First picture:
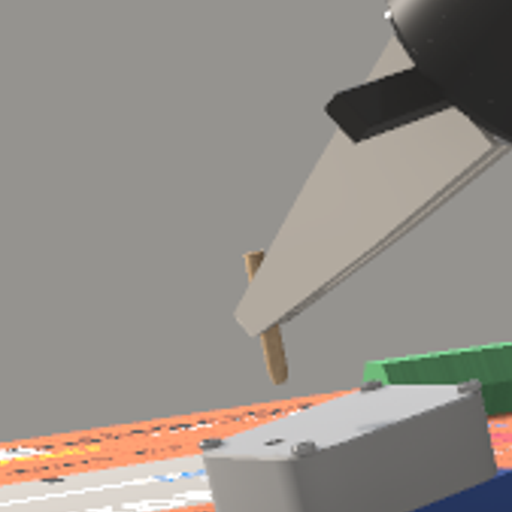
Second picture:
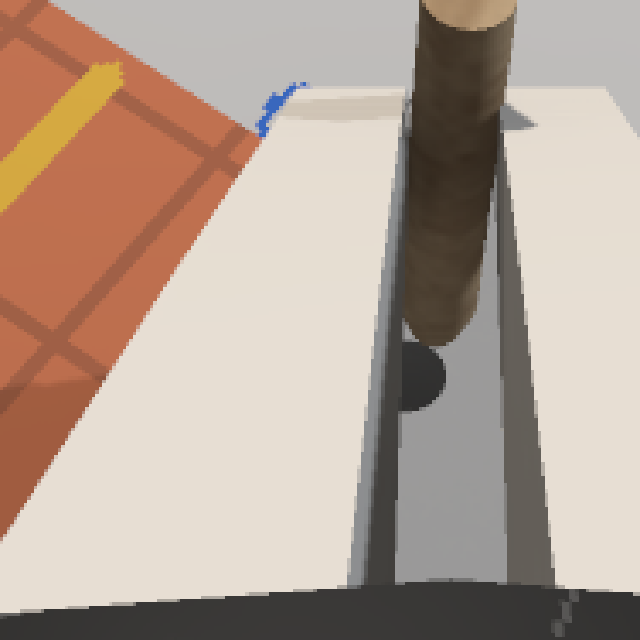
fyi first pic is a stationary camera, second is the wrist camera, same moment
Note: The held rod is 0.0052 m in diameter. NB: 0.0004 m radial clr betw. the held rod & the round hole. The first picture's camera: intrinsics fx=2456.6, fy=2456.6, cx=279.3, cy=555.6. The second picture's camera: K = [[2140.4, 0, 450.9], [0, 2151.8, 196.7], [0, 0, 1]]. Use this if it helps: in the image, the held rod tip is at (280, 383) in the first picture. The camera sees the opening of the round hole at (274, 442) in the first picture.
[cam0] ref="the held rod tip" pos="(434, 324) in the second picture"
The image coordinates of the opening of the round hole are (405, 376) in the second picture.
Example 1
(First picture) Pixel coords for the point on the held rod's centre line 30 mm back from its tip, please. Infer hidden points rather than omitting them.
(257, 269)
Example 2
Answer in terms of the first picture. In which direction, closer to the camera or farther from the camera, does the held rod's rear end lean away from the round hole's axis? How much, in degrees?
farther, 3°
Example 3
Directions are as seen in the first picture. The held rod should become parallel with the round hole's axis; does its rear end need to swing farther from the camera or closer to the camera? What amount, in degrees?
closer, 3°
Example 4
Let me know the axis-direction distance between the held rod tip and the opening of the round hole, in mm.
15.0 mm
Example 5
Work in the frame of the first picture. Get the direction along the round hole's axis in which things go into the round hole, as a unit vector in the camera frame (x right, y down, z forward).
[0.23, 0.95, 0.23]
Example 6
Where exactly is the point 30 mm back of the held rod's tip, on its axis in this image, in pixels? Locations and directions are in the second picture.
(464, 42)
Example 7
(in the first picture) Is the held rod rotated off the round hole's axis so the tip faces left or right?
left
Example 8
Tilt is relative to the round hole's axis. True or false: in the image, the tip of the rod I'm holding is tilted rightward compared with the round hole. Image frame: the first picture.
False
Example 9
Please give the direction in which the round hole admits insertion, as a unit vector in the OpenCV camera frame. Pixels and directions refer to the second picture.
[0.00, 0.56, 0.83]
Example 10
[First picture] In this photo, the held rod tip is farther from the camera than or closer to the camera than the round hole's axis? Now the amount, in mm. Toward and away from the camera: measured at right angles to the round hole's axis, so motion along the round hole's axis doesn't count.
closer, 0.7 mm
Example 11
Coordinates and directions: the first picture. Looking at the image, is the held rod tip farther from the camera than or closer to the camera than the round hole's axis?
closer
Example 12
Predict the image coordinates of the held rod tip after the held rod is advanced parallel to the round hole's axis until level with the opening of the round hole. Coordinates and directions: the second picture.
(436, 431)
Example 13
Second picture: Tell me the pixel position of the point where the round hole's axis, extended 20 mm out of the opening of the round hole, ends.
(400, 225)
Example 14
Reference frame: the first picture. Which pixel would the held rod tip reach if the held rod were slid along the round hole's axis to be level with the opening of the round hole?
(293, 438)
